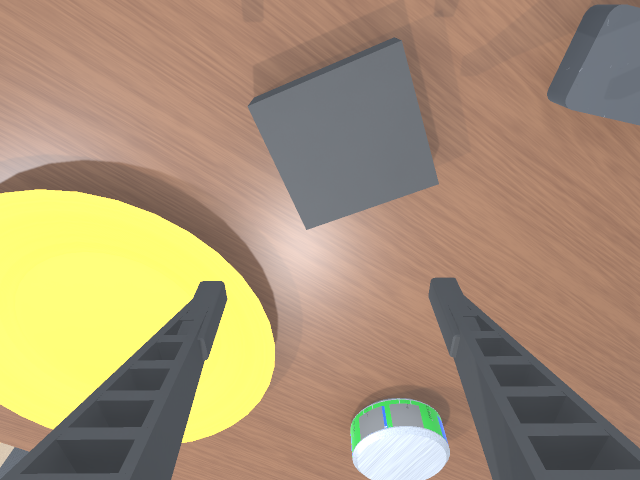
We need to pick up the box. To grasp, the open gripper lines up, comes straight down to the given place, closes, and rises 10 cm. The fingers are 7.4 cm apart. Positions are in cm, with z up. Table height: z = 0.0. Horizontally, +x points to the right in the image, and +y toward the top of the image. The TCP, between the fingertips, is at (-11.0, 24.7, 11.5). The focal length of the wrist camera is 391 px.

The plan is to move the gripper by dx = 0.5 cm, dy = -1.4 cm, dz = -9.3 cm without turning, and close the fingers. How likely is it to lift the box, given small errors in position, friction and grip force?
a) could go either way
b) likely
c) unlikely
c

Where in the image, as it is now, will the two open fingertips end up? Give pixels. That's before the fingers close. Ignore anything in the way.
(271, 211) and (397, 209)

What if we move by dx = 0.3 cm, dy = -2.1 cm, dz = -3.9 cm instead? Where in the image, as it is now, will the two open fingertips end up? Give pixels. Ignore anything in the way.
(255, 274) and (410, 271)

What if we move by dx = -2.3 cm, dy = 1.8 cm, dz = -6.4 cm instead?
(202, 179) and (356, 176)
